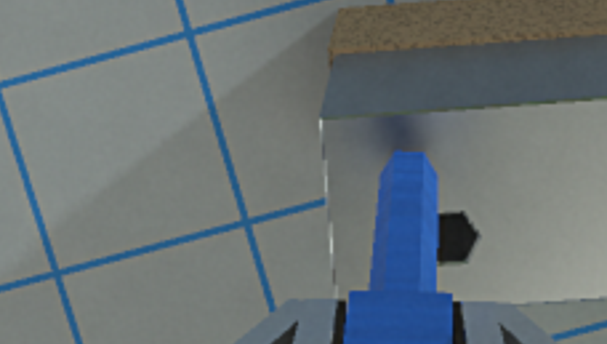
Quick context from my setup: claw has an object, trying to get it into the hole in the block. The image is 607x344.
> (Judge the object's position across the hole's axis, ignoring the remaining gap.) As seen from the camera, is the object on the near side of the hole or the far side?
near
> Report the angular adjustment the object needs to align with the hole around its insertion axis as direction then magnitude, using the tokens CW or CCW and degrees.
CCW 5
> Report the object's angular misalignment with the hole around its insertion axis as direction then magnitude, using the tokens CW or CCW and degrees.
CW 5
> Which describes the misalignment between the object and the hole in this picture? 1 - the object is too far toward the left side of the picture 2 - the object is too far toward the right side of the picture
1
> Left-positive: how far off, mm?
5 mm
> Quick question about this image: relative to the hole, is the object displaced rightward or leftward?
It's displaced leftward.
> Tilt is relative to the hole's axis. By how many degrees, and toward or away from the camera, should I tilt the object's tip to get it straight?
8 degrees, away from the camera.
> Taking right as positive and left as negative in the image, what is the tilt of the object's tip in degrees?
2°
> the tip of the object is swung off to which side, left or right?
right
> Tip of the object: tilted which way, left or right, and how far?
2° to the right
